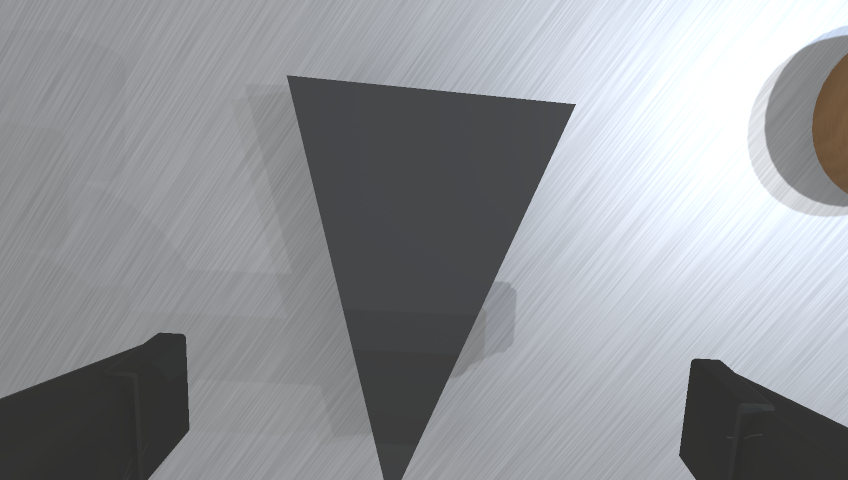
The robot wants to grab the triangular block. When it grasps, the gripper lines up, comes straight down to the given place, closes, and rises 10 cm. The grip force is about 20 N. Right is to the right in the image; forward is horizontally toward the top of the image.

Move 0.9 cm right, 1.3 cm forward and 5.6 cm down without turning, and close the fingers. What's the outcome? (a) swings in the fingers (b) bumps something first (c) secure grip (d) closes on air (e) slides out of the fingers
c
